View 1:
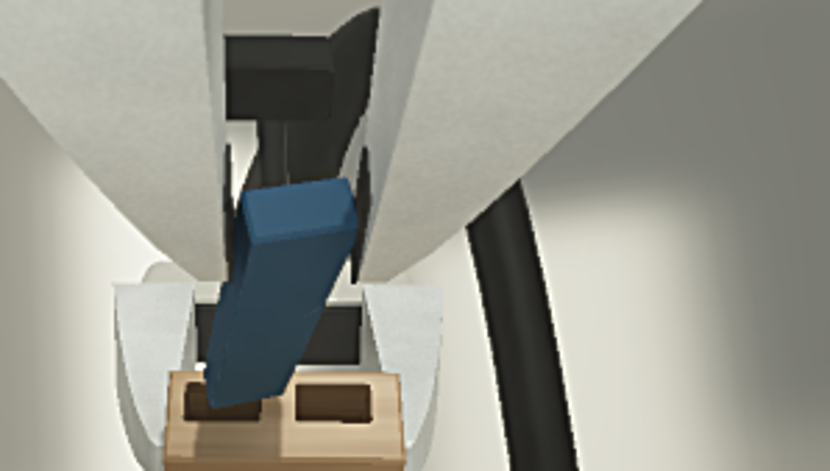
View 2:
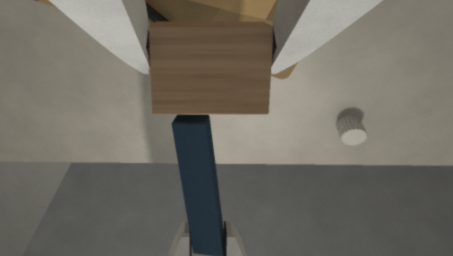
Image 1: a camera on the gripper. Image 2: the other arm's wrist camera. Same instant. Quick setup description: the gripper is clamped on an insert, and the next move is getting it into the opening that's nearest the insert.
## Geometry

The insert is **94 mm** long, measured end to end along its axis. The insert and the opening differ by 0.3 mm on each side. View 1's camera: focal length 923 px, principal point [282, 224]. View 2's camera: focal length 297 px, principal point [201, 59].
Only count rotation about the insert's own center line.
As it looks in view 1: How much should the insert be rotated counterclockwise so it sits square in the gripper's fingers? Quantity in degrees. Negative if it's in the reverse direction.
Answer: -14
